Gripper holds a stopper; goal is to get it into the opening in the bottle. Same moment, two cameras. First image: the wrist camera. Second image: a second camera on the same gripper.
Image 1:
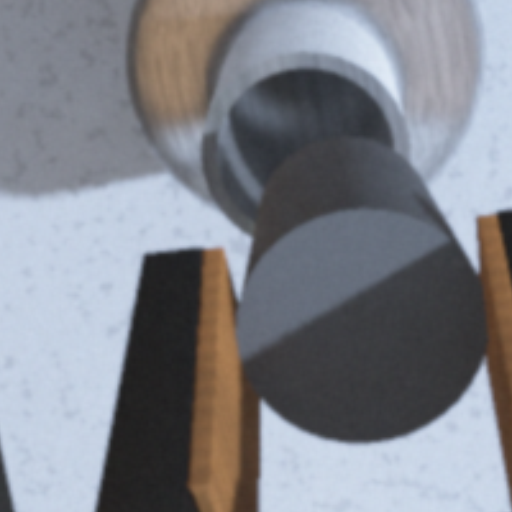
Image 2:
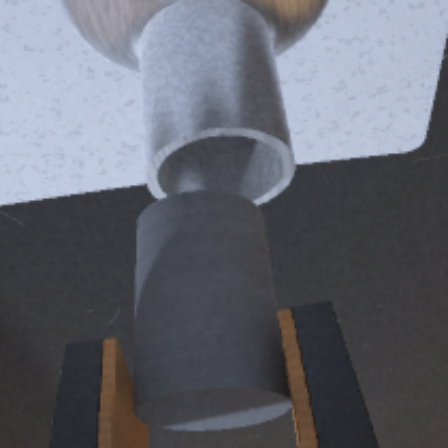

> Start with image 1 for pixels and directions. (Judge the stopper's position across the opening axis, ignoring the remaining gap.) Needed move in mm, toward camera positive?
5 mm
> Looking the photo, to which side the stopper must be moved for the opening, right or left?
Left
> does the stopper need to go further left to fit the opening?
yes
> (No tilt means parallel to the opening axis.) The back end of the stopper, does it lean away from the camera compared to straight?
No
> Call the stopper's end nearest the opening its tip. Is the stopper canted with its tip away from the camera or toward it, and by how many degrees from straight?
Tip away from the camera, 2°
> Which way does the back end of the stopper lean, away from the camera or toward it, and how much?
Toward the camera, 2 degrees.
